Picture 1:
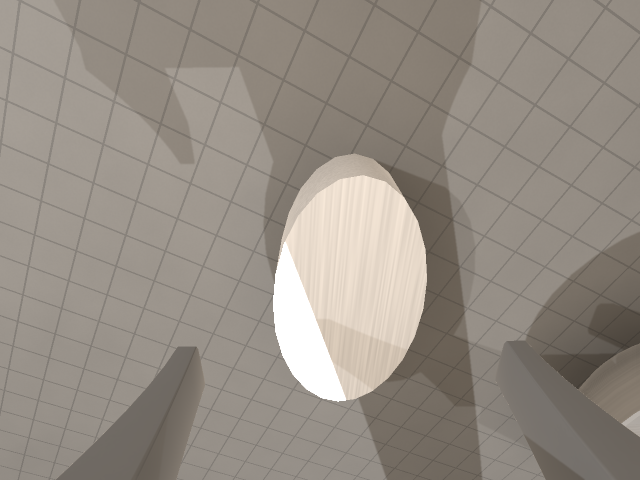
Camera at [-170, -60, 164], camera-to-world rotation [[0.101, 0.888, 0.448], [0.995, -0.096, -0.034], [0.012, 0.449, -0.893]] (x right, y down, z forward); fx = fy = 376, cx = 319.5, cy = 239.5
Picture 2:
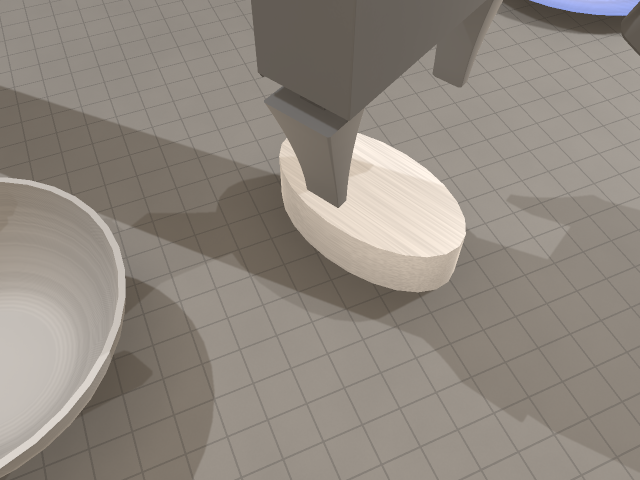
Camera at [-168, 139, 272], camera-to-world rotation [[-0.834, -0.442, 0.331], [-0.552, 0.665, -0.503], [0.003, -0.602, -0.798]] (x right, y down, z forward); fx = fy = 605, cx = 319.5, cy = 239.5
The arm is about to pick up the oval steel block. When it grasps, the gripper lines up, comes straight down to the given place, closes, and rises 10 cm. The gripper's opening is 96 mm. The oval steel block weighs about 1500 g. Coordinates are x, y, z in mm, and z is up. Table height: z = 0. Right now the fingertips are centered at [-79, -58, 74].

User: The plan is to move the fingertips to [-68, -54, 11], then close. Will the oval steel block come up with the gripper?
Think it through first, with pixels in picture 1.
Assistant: Open fingertips: [249, 284] and [448, 281]
Their height above the table: 11 mm
Way in: clear.
The fingers overlap it by 21 mm from their tips.
Width at the pads: 64 mm
Once gripped, the pads press on it head-on.
Weight: about 1500 g
Center of mass: [345, 285], 2 mm horizontally from the middle of where it's gripped
The pads can hold that.
Answer: Yes
